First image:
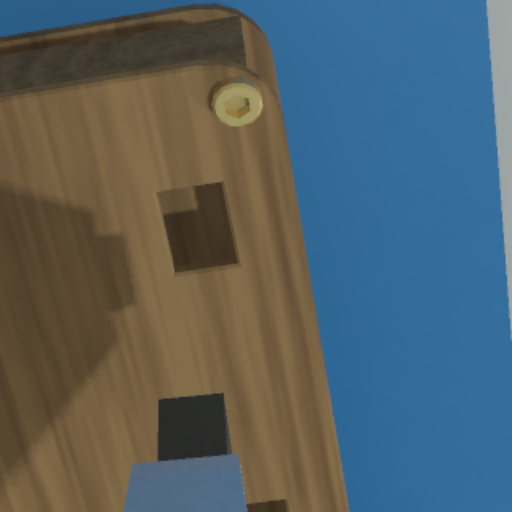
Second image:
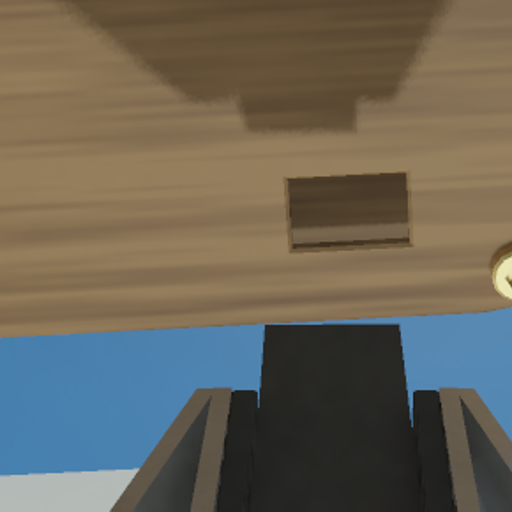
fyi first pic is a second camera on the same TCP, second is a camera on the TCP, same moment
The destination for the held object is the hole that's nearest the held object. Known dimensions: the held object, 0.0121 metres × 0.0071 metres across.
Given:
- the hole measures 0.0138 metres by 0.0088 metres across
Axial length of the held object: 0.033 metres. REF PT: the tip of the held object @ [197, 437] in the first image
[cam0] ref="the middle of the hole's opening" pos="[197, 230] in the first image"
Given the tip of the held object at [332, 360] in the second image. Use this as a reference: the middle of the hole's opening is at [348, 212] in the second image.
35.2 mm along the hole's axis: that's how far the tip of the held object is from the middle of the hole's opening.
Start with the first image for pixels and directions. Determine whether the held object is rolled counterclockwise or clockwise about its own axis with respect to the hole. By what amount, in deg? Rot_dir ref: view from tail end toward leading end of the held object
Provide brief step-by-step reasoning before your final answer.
Across its leading end, its midline runs from [165, 440] to [229, 434]
Matched to the hole, that would run from [165, 441] to [229, 432]
So it's rolled about 3° clockwise
Answer: 3° clockwise
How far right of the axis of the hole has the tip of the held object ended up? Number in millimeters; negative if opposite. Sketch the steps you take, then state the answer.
Leading end at [197, 437], hole at [197, 230]
Gap along the axis ≈ 35.2 mm
Pushed straight in, it lands at [190, 242]
Its miss has a component of 7.8 px left
Scale that way ≈ 7.37 px/mm
Offset = 7.8 / 7.37 = 1.1 mm
Answer: -1.1
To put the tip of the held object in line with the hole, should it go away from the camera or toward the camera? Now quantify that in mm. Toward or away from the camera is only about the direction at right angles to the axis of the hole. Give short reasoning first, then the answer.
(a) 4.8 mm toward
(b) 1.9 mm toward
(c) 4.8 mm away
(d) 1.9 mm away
The first image: leading end at [197, 437], hole at [197, 230]
The second image: leading end at [332, 360], hole at [348, 212]
Let g be the gap along the axis, d the offset away from the first image's camera, and s the offset to the right in the first image
s ≈ -1.1 mm
In the first image it looks 22.6 mm out along the axis: 0.6 g + 0.8 d = 22.6
In the second image it looks -1.8 mm across the axis (right is positive): -0.99 d - 0.11 s = -1.8
Solving: g = 35.1 mm, d = 1.9 mm
Answer: b
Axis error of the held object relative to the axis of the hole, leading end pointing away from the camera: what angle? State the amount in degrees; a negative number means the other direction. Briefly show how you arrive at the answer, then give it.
If it were straight, the held object would be seen about 46° from end-on
It's seen about 45° from end-on
Its tail end leans 46 - 45 = 1° toward the camera, so its leading end points away from the camera
Answer: +1
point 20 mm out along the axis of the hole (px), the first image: [202, 330]
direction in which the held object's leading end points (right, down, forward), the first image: [0.00, -0.45, 0.89]
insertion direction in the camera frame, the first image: [0.00, -0.46, 0.89]
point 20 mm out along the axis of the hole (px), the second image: [350, 293]
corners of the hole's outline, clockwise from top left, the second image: [287, 179], [406, 173], [410, 244], [292, 250]
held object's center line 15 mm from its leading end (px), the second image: [334, 457]
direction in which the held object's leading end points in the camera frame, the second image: [-0.01, -0.25, 0.97]
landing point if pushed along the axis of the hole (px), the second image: [332, 202]
